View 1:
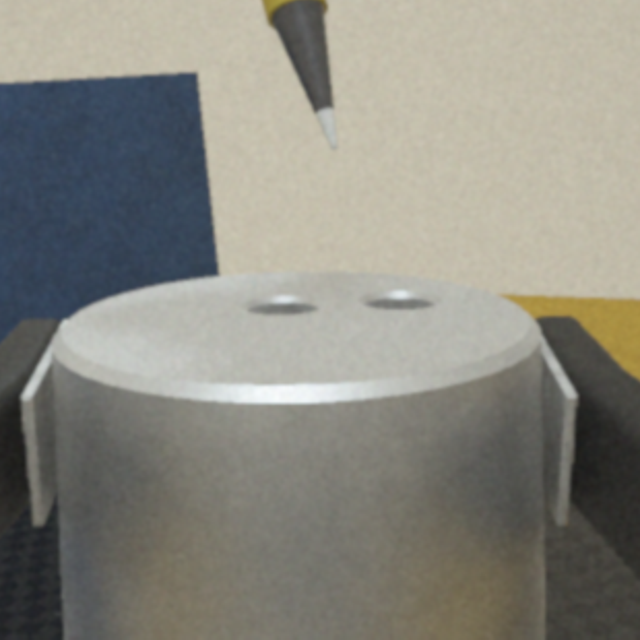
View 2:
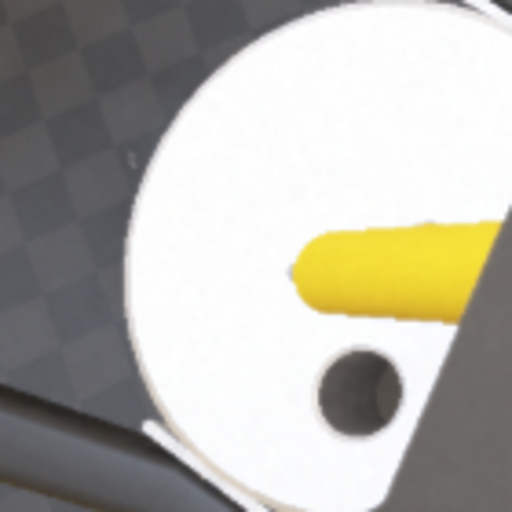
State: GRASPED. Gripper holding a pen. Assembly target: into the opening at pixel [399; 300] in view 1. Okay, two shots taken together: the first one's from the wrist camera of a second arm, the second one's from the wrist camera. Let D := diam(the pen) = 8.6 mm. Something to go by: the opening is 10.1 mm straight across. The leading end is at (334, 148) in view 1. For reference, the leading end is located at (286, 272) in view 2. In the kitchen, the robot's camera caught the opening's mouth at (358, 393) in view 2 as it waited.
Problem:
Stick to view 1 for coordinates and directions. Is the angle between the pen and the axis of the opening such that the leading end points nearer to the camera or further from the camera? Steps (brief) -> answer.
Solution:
If it were straight, the pen would be seen about 87° from end-on
It's seen about 111° from end-on
Its rear end leans 111 - 87 = 24° further from the camera, so its leading end points nearer to the camera
Final answer: Nearer
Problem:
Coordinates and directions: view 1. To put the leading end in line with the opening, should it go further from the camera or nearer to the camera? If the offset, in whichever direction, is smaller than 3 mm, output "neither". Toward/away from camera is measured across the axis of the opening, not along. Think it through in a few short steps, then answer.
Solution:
View 1: leading end at (334, 148), opening at (399, 300)
View 2: leading end at (286, 272), opening at (358, 393)
Let g be the gap along the axis, d the offset away from view 1's camera, and s the offset to the right in view 1
s ≈ -8.2 mm
In view 1 it looks 19.3 mm out along the axis: 0.98 g + 0.22 d + 0.01 s = 19.3
In view 2 it looks 8.5 mm out along the axis: 0.22 g - 0.78 d + 0.58 s = 8.5
Solving: g = 22.2 mm, d = -10.7 mm
Final answer: Further
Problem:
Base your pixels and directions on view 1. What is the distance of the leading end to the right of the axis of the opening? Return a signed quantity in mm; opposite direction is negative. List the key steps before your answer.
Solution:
Leading end at (334, 148), opening at (399, 300)
Gap along the axis ≈ 22.3 mm
Pushed straight in, it lands at (339, 319)
Its miss has a component of 60.8 px to the left
Scale that way ≈ 7.43 px/mm
Offset = 60.8 / 7.43 = 8.2 mm
Final answer: -8.2
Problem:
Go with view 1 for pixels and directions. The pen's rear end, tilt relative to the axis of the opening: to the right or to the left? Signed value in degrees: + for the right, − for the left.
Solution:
-14
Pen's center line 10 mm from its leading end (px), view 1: (315, 80)
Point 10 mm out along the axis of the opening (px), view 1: (397, 229)
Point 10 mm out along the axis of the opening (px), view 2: (339, 393)
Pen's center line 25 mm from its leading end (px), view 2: (346, 272)
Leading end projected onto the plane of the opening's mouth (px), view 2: (333, 282)
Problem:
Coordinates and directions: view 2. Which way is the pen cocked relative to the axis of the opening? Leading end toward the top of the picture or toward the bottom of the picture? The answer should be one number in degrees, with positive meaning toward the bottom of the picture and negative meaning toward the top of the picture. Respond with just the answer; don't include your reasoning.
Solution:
-3
